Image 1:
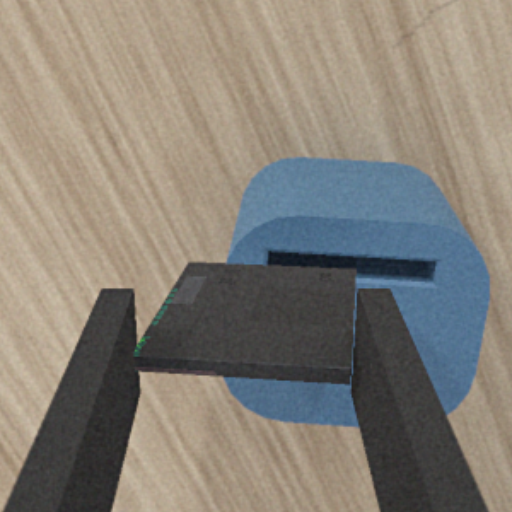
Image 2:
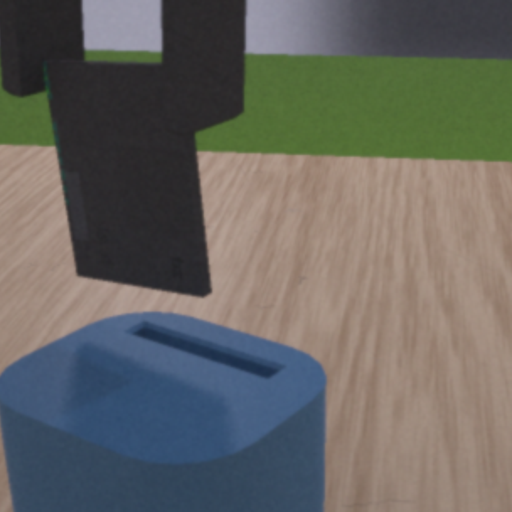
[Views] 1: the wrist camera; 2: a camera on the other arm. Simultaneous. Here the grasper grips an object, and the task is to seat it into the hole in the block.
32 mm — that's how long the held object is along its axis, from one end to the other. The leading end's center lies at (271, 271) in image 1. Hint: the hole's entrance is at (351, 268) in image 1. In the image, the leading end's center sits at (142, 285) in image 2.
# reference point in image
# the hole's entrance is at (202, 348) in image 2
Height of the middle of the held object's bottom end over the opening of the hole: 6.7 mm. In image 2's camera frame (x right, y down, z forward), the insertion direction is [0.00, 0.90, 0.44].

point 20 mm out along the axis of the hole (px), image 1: (359, 319)
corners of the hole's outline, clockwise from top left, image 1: (267, 252), (436, 262), (433, 283), (266, 273)
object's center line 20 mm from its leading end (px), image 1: (253, 326)
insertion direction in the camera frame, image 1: [0.06, -0.43, 0.90]
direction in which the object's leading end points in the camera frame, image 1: [0.14, -0.43, 0.89]
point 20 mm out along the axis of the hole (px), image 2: (196, 215)
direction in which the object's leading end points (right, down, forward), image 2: [0.06, 0.91, 0.40]
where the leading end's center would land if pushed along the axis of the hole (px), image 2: (145, 326)
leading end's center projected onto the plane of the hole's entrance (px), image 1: (273, 256)
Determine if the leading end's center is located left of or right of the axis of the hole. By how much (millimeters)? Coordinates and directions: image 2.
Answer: 8.1 mm left
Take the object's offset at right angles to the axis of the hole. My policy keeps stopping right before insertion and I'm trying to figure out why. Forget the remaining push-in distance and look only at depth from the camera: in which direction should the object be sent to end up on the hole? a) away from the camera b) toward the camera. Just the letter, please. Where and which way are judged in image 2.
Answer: b
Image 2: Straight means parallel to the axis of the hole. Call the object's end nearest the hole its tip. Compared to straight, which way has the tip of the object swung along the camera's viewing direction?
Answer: Toward the camera
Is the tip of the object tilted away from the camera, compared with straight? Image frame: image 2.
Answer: No
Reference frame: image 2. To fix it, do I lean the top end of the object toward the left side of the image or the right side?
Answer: Right side
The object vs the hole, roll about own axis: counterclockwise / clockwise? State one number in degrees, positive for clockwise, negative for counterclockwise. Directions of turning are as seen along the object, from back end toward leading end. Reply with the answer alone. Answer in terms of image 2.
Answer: -3
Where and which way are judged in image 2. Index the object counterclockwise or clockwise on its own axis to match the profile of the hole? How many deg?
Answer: 3° clockwise
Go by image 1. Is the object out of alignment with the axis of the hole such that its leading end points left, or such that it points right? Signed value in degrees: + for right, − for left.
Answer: 5
